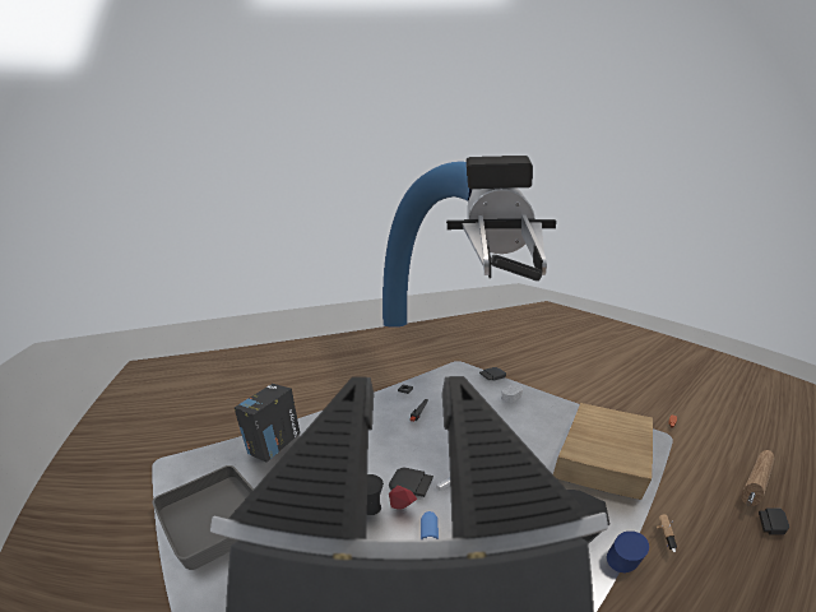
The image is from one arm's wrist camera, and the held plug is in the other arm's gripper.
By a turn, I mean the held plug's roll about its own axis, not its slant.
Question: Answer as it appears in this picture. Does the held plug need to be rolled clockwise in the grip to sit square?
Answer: No
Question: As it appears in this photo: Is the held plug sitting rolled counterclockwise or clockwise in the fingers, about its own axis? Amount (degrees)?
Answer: Clockwise, 19°
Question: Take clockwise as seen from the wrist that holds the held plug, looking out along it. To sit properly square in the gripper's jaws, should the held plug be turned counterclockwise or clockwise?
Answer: Clockwise
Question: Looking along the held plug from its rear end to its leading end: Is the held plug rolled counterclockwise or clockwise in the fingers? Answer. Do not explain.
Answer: Counterclockwise
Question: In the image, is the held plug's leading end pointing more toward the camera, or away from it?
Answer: Toward
